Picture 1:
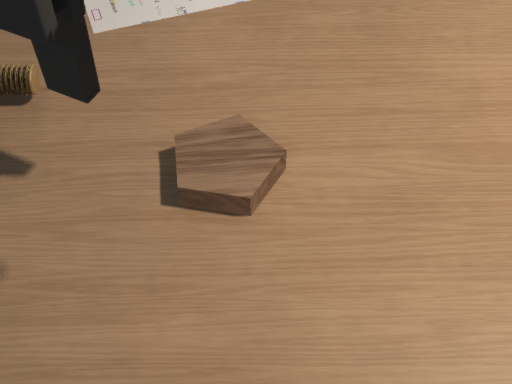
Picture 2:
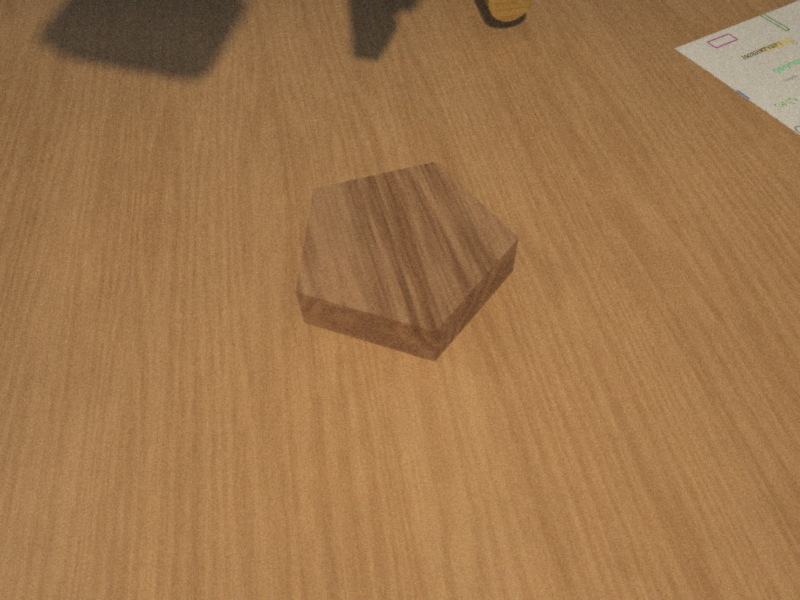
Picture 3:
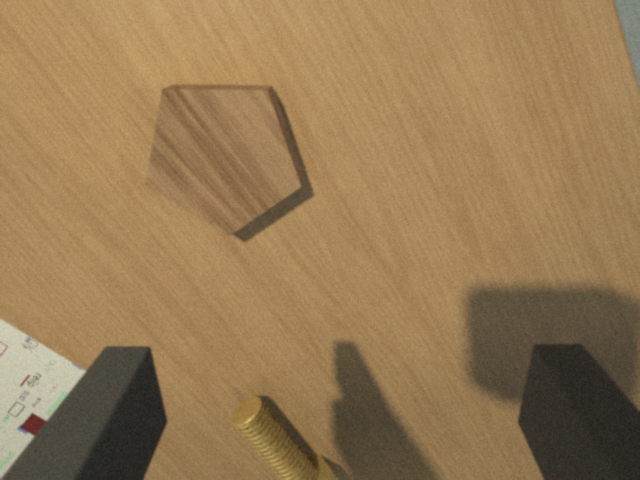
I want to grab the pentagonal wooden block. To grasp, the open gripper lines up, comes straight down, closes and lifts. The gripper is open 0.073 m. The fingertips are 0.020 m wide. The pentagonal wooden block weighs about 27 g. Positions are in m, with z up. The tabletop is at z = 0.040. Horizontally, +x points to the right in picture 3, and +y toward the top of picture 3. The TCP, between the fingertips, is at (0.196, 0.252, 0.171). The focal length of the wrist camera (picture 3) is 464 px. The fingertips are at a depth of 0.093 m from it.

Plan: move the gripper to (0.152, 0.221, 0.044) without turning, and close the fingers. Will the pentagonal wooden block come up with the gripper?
No
